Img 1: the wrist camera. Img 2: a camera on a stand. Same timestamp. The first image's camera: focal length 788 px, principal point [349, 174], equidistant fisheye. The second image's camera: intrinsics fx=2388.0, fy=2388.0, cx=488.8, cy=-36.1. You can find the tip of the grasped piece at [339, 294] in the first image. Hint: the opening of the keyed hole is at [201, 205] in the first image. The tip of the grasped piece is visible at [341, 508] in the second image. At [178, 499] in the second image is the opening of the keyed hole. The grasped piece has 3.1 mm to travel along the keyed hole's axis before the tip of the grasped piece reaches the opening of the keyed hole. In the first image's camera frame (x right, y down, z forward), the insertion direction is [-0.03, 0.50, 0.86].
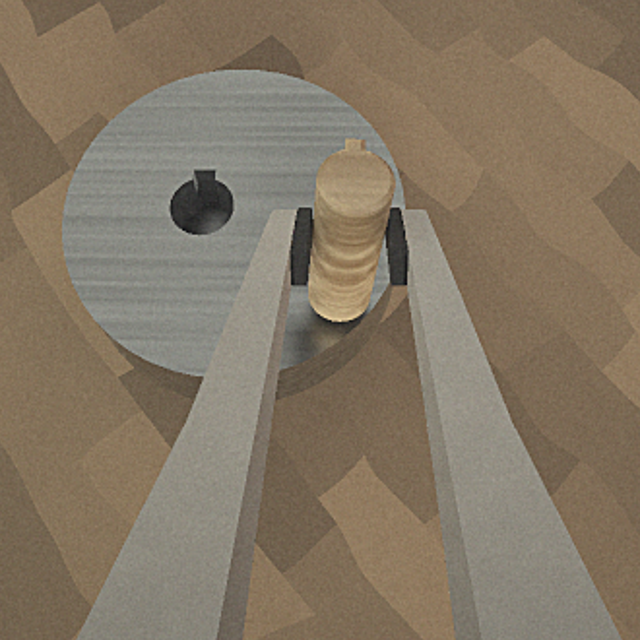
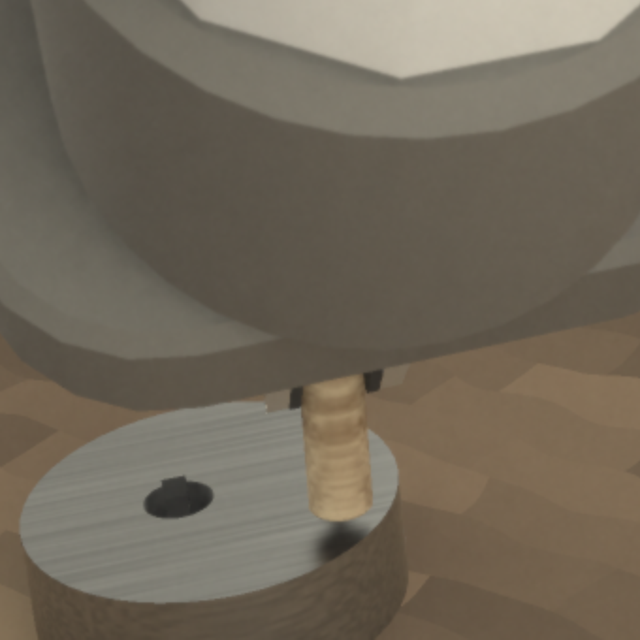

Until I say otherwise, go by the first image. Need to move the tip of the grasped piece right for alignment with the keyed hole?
No
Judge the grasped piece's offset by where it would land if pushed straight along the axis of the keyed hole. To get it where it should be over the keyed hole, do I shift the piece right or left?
left
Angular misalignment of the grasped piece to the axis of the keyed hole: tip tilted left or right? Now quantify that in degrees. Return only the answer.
Left, 3 degrees
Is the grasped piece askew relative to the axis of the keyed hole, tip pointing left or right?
Left
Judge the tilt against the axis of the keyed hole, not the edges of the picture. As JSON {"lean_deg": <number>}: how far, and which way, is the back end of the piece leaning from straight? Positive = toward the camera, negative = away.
{"lean_deg": -4}
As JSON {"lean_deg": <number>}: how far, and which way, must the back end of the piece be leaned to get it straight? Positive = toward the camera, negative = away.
{"lean_deg": 4}
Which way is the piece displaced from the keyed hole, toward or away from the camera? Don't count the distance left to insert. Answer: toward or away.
toward
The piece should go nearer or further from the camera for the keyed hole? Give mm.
Further, 21.8 mm.
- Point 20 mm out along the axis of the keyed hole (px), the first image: [185, 146]
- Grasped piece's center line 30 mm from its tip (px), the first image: [354, 194]
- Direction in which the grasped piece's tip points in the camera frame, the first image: [-0.08, 0.58, 0.81]
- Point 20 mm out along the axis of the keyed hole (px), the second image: [163, 392]
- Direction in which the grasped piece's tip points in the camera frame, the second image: [0.06, 0.97, 0.22]
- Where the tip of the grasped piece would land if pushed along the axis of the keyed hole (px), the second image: [343, 525]
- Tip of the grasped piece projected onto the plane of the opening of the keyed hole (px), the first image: [338, 301]
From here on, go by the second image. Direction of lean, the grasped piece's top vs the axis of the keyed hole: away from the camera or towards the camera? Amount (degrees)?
Away, 5 degrees
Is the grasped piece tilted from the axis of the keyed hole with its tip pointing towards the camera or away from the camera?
Towards
